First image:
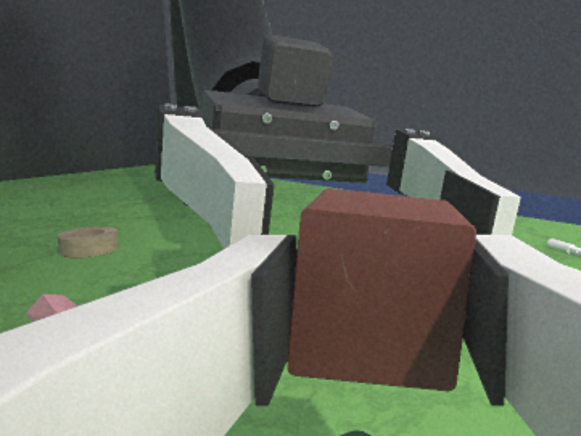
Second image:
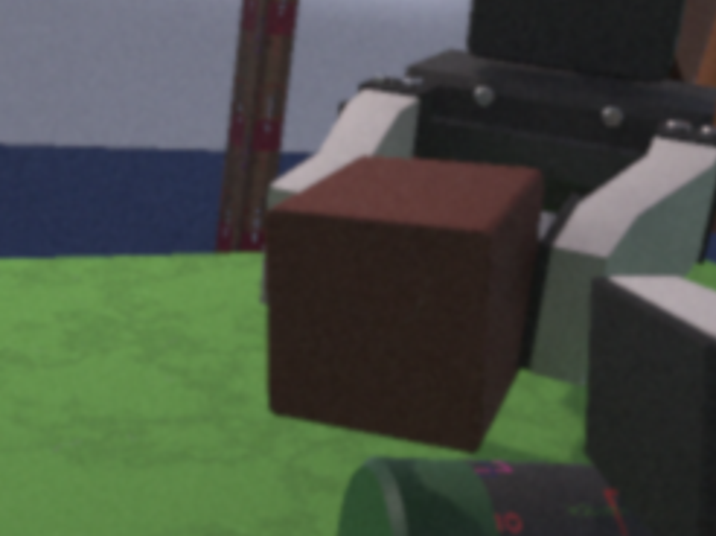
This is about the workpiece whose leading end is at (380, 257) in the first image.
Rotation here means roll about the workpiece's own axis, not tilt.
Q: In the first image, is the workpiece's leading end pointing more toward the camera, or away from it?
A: Away
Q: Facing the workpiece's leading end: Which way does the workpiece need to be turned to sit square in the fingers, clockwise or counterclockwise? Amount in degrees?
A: 6 deg clockwise
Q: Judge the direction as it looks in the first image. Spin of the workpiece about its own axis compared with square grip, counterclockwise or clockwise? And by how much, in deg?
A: 6 deg clockwise
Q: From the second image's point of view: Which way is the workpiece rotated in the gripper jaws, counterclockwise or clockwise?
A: Counterclockwise
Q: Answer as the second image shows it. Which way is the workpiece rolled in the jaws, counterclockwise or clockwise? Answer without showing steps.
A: Counterclockwise
